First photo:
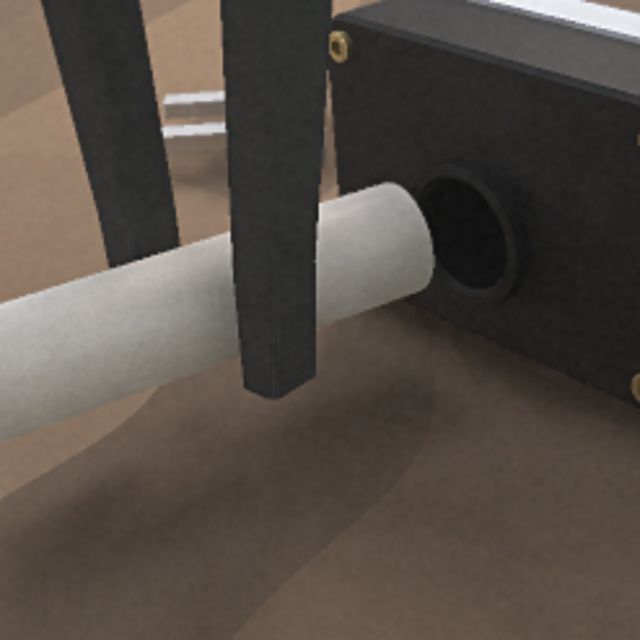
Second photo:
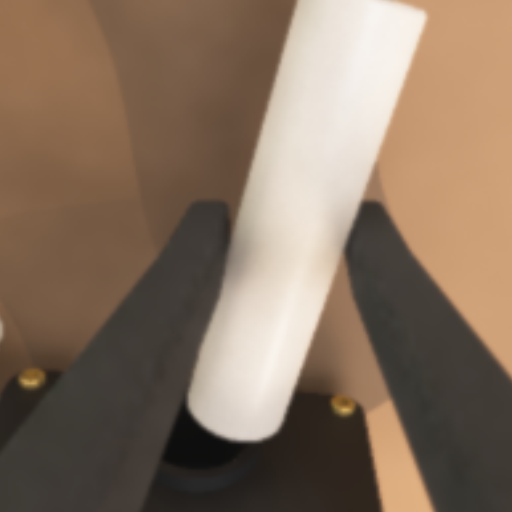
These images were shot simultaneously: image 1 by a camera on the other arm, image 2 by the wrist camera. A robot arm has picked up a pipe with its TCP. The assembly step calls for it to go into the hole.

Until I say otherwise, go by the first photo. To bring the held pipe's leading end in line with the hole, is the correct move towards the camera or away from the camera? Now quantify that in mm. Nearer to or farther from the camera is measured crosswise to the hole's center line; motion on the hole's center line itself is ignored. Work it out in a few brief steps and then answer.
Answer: The first photo: leading end at (401, 237), hole at (460, 237)
The second photo: leading end at (235, 406), hole at (197, 430)
Let g be the gap along the axis, d the offset away from the first photo's camera, and s the offset downward in the first photo
s ≈ -4.1 mm
In the first photo it looks 9.0 mm out along the axis: 0.78 g + 0.63 d + 0.01 s = 9.0
In the second photo it looks 6.9 mm across the axis (right is positive): 0.87 d - 0.5 s = 6.9
Solving: g = 7.1 mm, d = 5.6 mm
Final answer: Towards, 5.6 mm

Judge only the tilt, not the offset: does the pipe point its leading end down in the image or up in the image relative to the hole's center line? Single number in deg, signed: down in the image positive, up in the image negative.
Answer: 5

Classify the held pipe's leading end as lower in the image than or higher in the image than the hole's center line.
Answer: Higher

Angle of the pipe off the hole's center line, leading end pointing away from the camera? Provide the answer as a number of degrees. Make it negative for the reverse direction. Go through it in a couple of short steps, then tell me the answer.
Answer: If it were straight, the pipe would be seen about 53° from end-on
It's seen about 61° from end-on
Its rear end leans 61 - 53 = 8° away from the camera, so its leading end points towards the camera
Final answer: -8
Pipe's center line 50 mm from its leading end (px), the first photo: (123, 331)
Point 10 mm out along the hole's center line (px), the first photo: (417, 257)
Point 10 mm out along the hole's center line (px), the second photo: (201, 389)
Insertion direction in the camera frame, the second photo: [-0.11, 0.90, 0.41]
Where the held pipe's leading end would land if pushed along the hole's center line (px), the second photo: (232, 434)
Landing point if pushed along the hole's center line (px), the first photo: (431, 223)

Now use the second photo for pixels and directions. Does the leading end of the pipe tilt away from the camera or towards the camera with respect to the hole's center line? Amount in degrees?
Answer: 0°
